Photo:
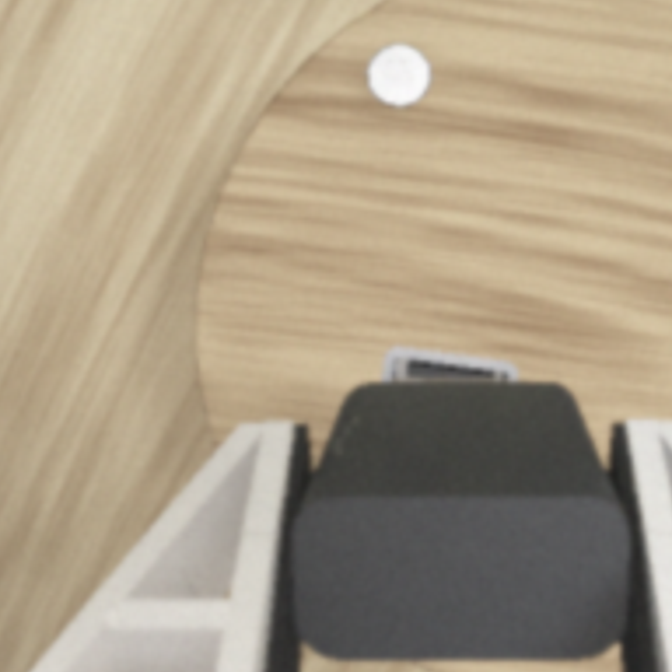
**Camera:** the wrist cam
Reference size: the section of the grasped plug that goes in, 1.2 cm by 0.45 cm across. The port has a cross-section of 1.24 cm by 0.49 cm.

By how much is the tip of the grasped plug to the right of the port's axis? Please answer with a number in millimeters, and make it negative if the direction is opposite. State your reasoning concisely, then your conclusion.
Tip at (459, 405), port at (448, 386)
Gap along the axis ≈ 29.5 mm
Pushed straight in, it lands at (459, 345)
Its miss has a component of 10.0 px to the right
Scale that way ≈ 9.35 px/mm
Offset = 10.0 / 9.35 = 1.1 mm
Final answer: 1.1
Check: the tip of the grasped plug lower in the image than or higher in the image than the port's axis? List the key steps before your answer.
Tip at (459, 405), port at (448, 386)
Gap along the axis ≈ 29.5 mm
Pushed straight in, it lands at (459, 345)
Its miss has a component of 41.0 px toward the top of the picture
Scale that way ≈ 9.14 px/mm
Offset = 41.0 / 9.14 = 4.5 mm
Final answer: Higher
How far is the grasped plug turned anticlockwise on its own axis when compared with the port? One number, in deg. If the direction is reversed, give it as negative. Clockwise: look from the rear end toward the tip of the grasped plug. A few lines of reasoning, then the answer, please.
Across its tip, its midline runs from (388, 405) to (530, 404)
Matched to the port, that would run from (389, 395) to (529, 414)
So it's rolled about 8° anticlockwise
Final answer: 8
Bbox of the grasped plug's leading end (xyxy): [387, 378, 531, 431]
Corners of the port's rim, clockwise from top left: (394, 356), (509, 372), (502, 415), (389, 400)
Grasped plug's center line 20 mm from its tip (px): (460, 467)
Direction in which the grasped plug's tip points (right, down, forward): [0.02, -0.35, 0.94]
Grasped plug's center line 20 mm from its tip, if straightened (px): (460, 467)
